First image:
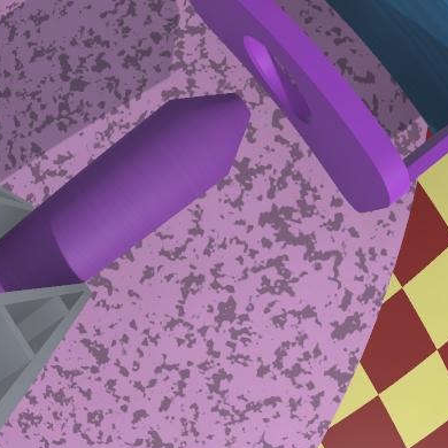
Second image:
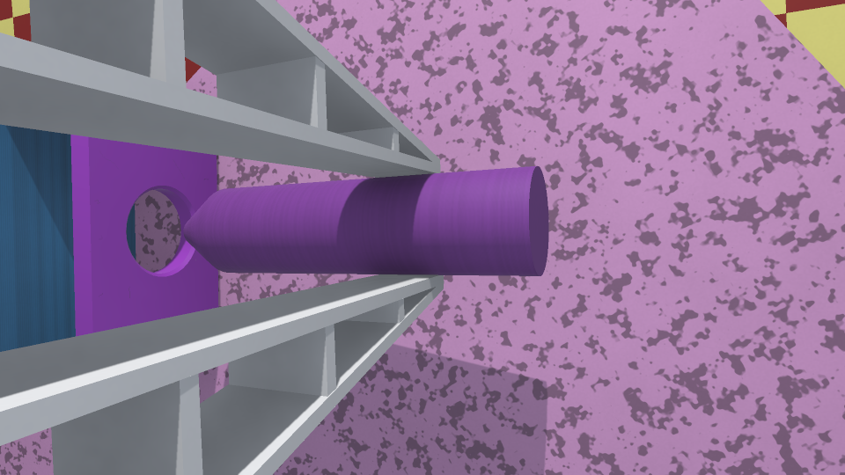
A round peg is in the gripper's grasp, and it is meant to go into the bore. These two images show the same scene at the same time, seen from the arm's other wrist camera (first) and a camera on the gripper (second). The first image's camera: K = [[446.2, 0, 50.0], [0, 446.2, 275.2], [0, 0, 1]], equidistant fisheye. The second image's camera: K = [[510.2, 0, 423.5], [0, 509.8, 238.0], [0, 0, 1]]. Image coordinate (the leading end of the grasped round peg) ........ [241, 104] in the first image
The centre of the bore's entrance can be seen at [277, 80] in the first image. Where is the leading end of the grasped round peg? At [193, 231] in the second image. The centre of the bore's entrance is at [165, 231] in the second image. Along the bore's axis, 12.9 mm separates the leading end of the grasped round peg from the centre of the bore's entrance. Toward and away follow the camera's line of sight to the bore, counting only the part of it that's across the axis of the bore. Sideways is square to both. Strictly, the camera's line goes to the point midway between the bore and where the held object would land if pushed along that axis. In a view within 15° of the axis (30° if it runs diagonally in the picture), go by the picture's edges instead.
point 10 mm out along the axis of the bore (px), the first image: [250, 100]
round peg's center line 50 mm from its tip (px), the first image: [101, 213]
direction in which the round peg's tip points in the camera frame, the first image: [0.75, -0.57, -0.34]
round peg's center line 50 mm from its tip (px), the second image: [328, 227]
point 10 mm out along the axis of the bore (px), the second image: [190, 231]
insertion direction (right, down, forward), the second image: [-0.95, -0.01, 0.30]
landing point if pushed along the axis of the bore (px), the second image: [160, 231]
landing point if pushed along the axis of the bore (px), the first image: [277, 77]
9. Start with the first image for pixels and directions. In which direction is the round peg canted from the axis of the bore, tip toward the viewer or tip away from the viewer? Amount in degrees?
away, 6°
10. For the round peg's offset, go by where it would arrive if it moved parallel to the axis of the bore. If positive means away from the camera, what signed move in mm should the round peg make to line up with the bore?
+1.7 mm
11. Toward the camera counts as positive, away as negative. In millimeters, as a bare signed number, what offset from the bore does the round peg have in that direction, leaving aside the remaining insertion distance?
1.7
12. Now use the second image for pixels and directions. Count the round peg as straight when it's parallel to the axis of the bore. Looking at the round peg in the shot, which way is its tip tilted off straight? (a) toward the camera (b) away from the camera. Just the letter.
b
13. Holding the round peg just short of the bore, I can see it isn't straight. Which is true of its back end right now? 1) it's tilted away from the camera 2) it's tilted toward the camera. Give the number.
2
